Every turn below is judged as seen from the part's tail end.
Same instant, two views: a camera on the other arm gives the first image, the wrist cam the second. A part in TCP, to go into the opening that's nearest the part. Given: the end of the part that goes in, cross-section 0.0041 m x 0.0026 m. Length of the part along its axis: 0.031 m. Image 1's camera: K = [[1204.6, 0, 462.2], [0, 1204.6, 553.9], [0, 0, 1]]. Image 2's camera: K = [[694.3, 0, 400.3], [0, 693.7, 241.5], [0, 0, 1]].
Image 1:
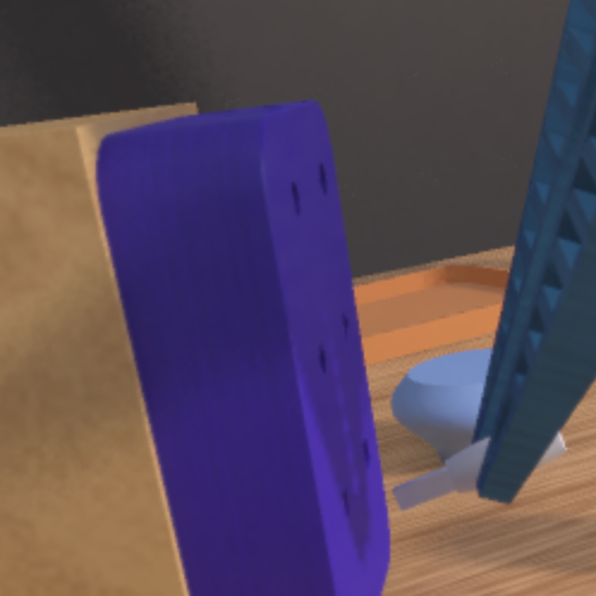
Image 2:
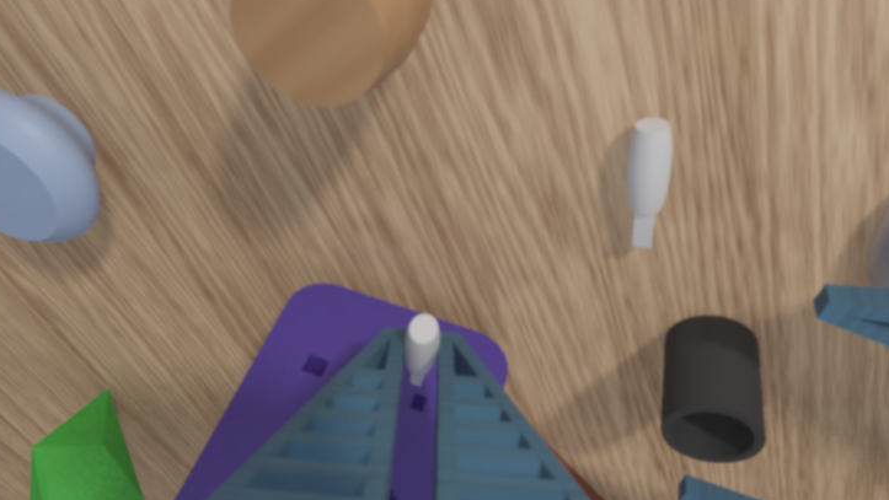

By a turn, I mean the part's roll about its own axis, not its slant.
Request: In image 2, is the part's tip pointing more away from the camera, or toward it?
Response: away
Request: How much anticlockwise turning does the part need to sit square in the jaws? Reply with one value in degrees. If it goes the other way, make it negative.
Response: 14.8
